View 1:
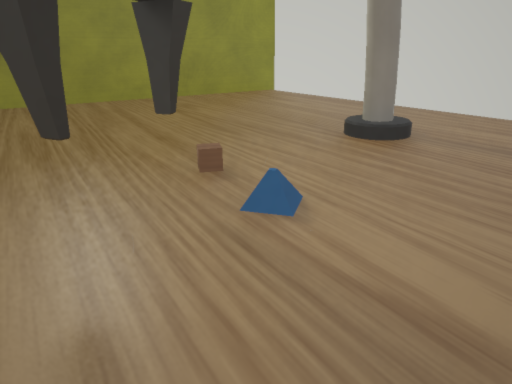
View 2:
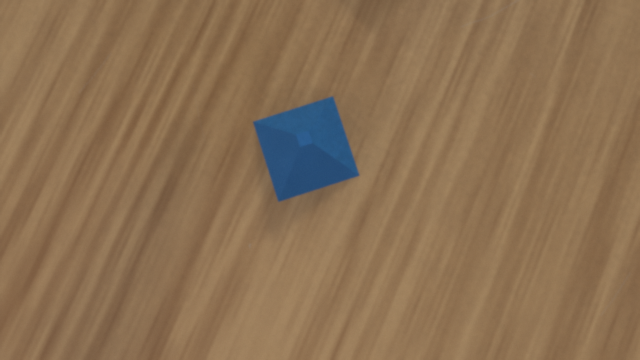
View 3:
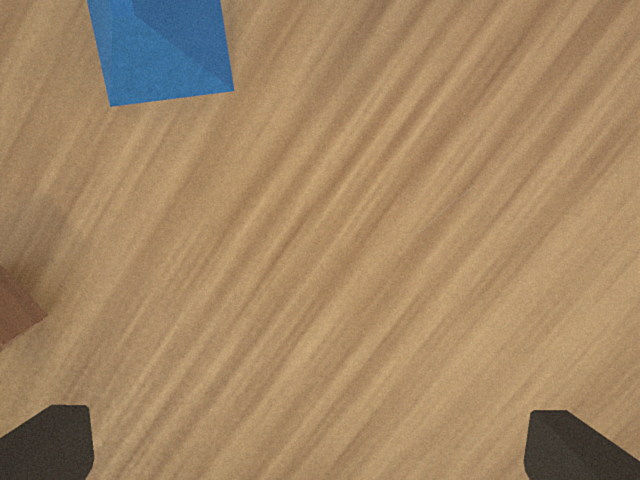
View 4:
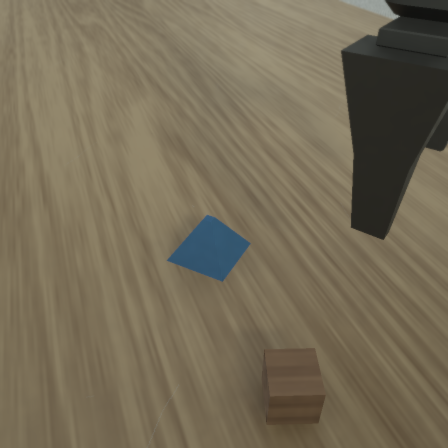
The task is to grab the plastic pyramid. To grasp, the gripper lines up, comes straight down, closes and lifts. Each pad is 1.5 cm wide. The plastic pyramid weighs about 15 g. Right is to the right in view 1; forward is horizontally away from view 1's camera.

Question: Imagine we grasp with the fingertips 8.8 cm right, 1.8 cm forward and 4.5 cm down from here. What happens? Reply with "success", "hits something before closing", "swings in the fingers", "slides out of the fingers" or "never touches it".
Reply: never touches it
